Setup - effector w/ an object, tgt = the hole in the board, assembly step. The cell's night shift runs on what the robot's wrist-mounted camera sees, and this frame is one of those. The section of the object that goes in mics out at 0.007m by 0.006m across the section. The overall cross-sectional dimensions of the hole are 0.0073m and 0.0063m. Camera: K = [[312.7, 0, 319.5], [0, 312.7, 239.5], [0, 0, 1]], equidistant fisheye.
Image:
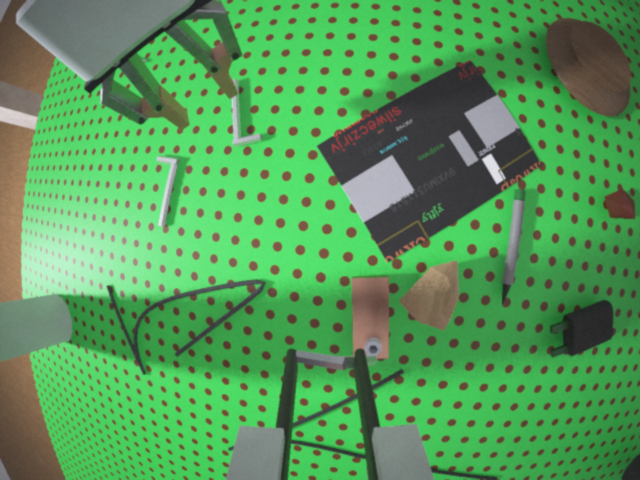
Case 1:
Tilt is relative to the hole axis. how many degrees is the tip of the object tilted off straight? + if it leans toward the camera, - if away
-21.4°
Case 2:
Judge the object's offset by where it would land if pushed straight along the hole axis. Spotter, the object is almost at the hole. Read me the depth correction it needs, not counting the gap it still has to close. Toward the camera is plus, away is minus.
-2.2 mm
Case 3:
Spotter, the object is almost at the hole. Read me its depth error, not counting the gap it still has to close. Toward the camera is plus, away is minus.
+2.2 mm
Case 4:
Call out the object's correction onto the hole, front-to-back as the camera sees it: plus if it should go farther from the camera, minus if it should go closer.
+2.2 mm
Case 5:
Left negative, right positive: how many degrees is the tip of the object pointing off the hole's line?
15.2°
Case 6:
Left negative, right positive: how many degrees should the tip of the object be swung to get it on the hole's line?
-15.2°
